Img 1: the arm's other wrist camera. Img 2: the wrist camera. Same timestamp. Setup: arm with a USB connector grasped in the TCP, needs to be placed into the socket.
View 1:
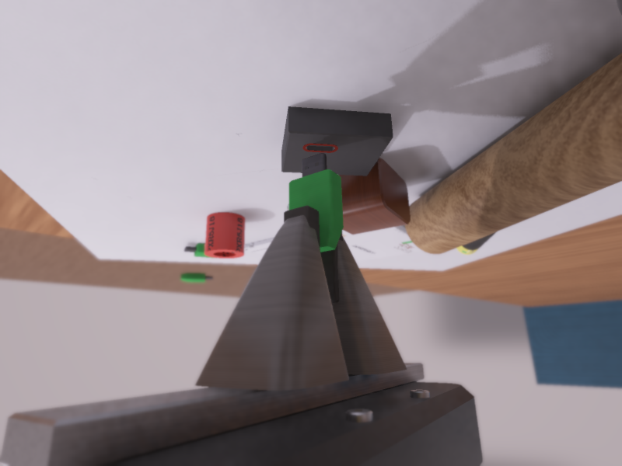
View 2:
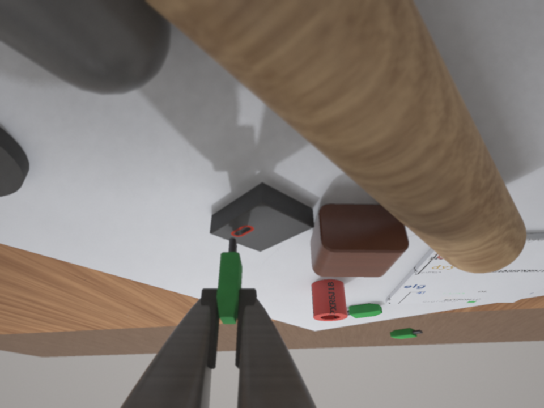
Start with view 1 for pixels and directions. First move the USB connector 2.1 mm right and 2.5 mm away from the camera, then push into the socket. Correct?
No. Turn the USB connector 43 degrees clockwise, as seen from its back end. Then make that move, and guide it straight in.

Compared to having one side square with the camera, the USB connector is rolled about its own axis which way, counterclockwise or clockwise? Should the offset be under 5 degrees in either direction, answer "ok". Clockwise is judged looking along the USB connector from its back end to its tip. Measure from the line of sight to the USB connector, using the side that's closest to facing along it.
counterclockwise
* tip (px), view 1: (313, 157)
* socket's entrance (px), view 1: (320, 148)
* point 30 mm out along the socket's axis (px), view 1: (323, 242)
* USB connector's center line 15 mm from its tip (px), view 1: (315, 204)
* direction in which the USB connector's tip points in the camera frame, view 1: [-0.02, -0.96, 0.29]
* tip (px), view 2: (233, 242)
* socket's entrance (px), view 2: (242, 231)
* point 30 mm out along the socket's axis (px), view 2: (238, 311)
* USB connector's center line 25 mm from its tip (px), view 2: (228, 309)
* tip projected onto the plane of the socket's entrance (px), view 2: (234, 231)
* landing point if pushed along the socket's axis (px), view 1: (313, 144)
